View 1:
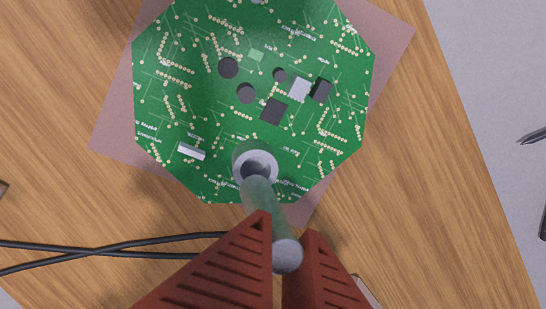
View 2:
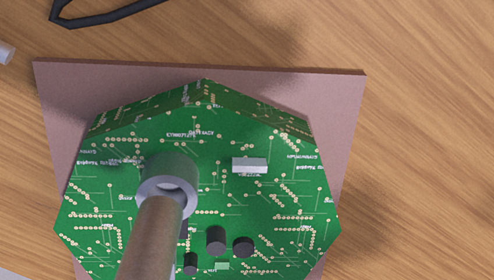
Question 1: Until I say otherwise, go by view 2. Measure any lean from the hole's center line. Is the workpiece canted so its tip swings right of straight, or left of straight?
Right
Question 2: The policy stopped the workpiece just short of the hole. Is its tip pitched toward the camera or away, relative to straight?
Its tip is pitched toward the camera.
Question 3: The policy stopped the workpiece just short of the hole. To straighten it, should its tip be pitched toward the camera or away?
Its tip should be pitched away from the camera.
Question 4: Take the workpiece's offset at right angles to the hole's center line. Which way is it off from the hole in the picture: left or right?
Left
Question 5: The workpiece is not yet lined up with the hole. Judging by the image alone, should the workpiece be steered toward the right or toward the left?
Toward the right
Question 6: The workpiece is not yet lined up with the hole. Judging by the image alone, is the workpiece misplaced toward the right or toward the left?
Toward the left
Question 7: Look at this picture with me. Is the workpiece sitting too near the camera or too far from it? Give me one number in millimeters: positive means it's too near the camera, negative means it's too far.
+3.3 mm
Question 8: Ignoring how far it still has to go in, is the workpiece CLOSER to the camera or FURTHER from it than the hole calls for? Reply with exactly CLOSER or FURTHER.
CLOSER
